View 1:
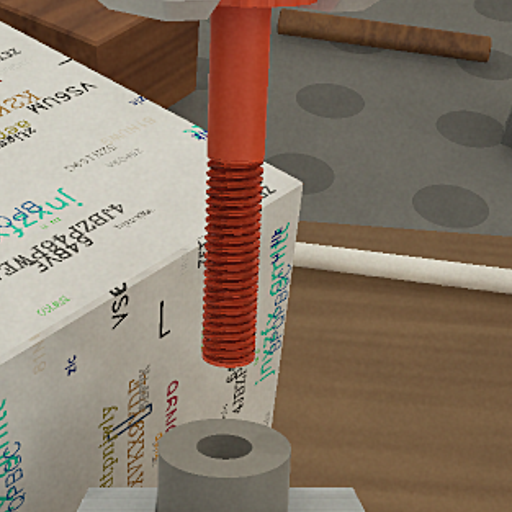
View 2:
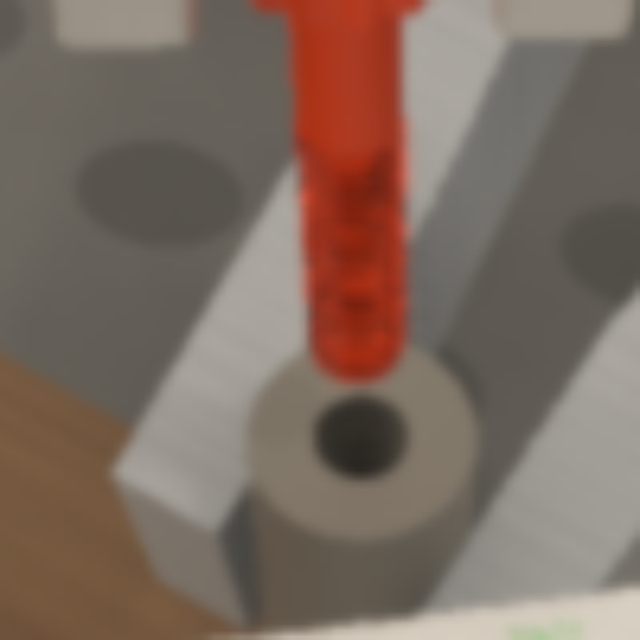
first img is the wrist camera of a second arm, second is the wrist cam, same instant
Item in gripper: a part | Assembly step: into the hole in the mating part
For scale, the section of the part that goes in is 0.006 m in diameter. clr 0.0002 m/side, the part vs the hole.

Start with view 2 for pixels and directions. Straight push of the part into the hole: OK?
Yes. It's lined up and straight, so push it straight in.

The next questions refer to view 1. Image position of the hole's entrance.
(224, 446)

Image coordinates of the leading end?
(228, 358)

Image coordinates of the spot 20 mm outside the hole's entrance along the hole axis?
(228, 276)

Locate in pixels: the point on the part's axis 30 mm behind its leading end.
(238, 74)

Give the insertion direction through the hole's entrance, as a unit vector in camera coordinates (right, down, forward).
[-0.02, 0.91, 0.42]

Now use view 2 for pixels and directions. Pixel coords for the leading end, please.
(356, 345)

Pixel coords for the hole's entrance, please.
(361, 436)

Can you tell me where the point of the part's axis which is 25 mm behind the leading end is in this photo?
(348, 73)

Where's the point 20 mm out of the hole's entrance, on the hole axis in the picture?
(357, 256)

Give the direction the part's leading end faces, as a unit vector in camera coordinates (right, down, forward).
[0.01, 0.33, 0.94]

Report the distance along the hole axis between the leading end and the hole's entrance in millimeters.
10.7 mm

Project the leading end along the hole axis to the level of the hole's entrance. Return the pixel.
(358, 436)

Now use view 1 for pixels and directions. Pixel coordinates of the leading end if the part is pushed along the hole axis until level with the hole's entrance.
(225, 446)

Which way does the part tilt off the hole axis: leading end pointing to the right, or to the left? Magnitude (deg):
left, 1°

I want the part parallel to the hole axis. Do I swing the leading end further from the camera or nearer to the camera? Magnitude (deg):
0°

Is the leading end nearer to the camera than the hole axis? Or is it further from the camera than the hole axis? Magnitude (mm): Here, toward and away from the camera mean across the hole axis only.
0.0 mm
